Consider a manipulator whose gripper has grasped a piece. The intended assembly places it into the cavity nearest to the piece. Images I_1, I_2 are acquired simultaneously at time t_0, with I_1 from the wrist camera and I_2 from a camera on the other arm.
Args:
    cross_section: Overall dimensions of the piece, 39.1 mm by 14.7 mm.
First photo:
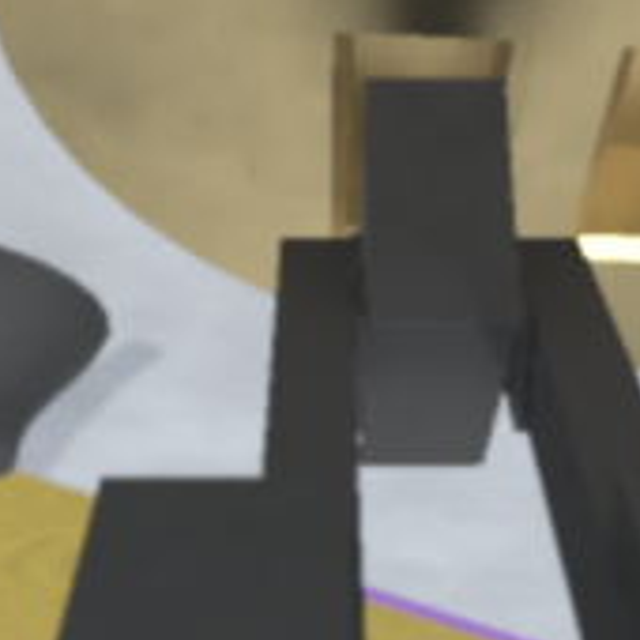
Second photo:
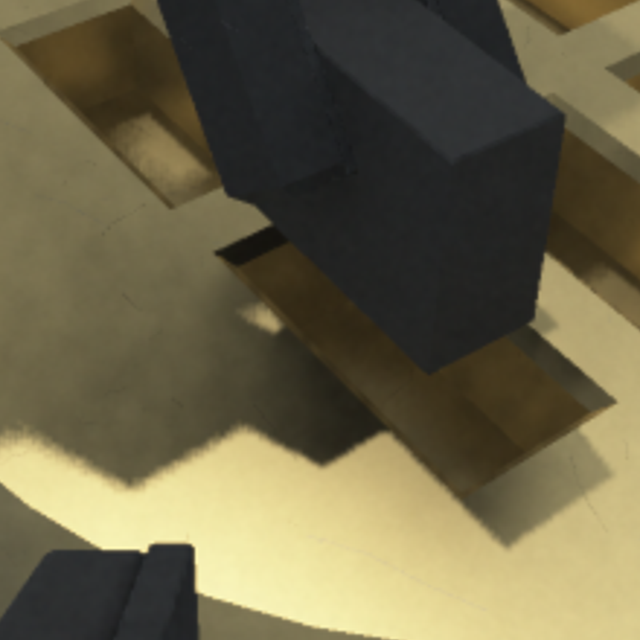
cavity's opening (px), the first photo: [422, 154]
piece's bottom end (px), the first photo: [424, 173]
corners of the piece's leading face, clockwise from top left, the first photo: [364, 75], [505, 76], [472, 252], [357, 252]
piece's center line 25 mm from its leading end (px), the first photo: [431, 372]
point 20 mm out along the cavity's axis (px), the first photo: [418, 300]
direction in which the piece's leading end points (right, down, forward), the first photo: [-0.01, -0.87, 0.49]
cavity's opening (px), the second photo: [407, 324]
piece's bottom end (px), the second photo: [372, 247]
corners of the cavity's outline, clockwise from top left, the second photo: [236, 254], [360, 195], [592, 399], [463, 479]
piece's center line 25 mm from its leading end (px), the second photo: [387, 67]
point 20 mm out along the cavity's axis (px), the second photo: [410, 188]
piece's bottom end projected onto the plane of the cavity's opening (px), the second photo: [372, 291]
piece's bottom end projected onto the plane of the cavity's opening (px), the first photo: [425, 124]

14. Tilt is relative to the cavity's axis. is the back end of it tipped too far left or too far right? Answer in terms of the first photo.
right

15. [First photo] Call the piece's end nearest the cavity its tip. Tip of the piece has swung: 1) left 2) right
1

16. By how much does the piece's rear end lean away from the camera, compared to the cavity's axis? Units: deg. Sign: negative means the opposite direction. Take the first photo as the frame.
1

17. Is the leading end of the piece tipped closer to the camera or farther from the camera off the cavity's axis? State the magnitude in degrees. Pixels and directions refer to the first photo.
closer, 1°

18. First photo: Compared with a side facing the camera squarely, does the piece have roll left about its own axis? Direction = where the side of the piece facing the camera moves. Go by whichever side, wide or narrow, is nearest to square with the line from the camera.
no

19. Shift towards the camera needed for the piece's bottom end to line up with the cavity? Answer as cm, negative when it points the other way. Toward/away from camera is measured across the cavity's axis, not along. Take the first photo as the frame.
-0.66

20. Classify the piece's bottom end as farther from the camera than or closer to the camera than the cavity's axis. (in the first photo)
closer
